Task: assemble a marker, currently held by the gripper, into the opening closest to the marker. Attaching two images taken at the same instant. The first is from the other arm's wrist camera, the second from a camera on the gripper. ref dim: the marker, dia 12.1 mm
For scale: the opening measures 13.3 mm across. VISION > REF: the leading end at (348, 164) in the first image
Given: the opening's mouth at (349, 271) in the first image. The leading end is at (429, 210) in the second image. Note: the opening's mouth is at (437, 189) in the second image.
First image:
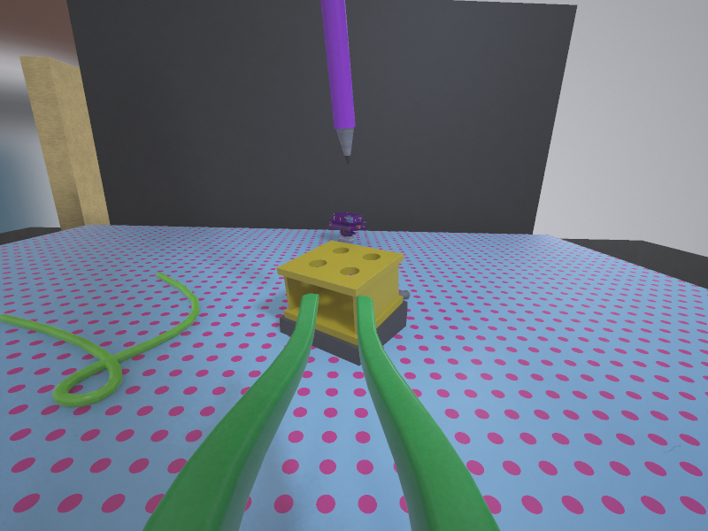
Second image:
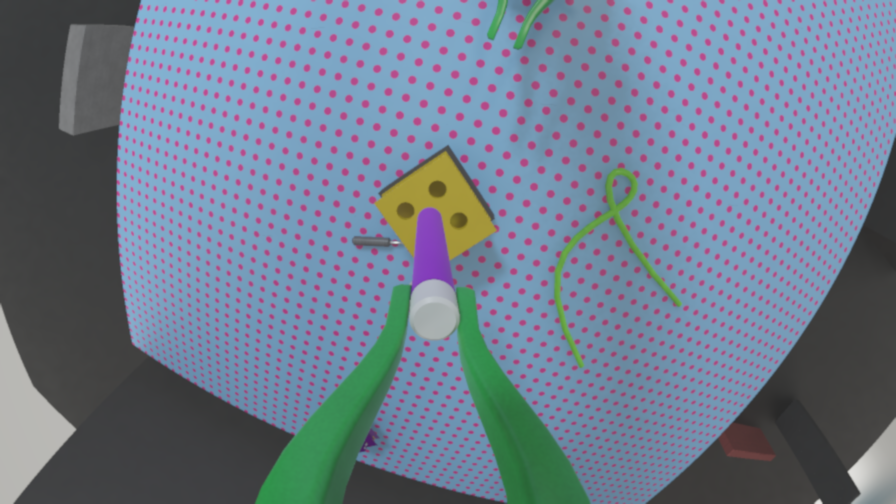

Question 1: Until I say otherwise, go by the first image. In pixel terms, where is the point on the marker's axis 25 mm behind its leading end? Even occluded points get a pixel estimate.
(344, 118)

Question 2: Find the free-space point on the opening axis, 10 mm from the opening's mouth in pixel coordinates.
(348, 257)

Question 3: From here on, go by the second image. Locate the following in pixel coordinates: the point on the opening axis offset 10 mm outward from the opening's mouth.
(437, 191)

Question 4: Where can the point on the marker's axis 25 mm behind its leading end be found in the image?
(429, 221)

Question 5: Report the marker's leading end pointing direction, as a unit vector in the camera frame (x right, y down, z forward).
[-0.06, -0.32, 0.95]

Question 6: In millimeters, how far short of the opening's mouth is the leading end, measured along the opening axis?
69 mm

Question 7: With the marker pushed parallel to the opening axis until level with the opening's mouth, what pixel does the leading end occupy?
(432, 190)

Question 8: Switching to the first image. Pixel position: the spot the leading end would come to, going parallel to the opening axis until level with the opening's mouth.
(354, 269)

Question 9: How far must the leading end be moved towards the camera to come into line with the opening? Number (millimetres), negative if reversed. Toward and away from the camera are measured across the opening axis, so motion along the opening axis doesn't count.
2

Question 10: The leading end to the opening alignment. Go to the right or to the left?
left

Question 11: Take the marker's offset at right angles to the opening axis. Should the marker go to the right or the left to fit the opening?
It should go to the left.

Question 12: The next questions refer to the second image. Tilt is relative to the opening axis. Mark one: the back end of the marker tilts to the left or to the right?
right

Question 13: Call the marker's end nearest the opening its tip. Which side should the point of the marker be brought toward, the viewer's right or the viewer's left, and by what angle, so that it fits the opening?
The viewer's right, 2.4°
